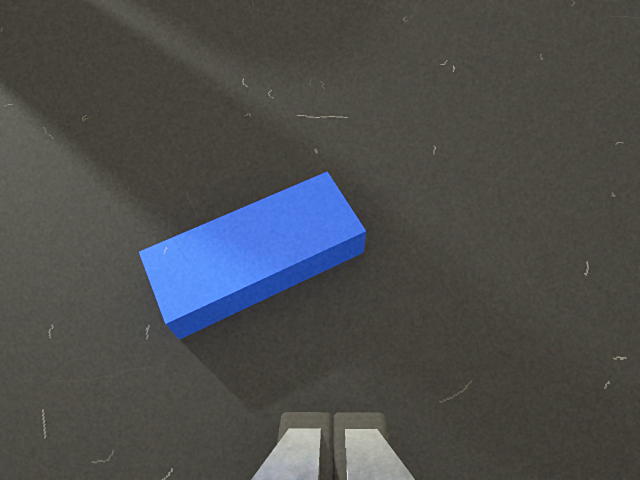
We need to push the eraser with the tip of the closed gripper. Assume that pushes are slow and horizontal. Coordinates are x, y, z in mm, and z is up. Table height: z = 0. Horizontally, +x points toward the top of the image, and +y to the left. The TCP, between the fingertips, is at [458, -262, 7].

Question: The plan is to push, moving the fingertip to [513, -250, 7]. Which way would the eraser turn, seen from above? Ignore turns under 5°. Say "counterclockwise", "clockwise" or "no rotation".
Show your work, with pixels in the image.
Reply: The push goes from [332, 429] to [288, 216].
In the image, it goes mostly up.
The center of mass is at [256, 252].
The push's line passes right of the center of mass.
Pushing up, right of the center of mass, turns it counterclockwise.
Answer: counterclockwise

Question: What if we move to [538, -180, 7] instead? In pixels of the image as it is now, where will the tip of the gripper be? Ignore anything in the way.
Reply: [61, 150]

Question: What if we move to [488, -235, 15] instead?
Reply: [219, 287]

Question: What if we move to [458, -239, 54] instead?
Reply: [162, 377]
